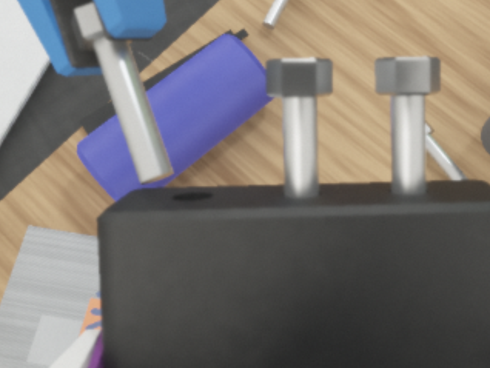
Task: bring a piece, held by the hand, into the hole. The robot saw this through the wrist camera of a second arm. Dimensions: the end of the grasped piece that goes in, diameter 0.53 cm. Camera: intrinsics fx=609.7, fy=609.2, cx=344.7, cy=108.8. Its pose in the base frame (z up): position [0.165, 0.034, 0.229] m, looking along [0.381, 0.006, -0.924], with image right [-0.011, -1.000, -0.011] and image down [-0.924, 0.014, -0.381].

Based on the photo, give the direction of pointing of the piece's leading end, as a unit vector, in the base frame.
[-0.91, -0.35, -0.23]

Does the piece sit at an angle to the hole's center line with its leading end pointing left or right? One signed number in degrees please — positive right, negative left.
16

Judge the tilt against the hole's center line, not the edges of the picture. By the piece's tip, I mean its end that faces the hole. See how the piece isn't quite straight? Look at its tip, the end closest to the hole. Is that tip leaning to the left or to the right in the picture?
Right

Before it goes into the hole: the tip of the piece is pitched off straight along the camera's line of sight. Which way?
Toward the lens

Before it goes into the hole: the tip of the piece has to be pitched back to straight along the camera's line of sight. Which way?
Away from the lens

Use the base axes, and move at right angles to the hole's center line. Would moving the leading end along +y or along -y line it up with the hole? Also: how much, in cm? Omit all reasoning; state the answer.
-y, 0.67 cm

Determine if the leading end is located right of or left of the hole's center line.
left

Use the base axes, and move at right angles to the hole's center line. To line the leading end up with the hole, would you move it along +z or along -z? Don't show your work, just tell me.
+z

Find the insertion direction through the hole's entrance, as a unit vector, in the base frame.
[-0.89, 0.00, -0.45]

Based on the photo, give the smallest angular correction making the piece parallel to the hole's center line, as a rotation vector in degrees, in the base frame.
[9, -12, -19]

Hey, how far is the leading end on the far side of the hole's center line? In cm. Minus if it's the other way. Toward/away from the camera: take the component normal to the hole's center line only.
0.62

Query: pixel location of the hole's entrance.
(192, 196)

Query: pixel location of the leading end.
(157, 178)

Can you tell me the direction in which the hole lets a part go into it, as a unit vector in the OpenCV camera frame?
[0.01, 1.00, 0.07]

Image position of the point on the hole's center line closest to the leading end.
(192, 183)

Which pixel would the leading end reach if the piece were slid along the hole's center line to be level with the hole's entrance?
(157, 191)
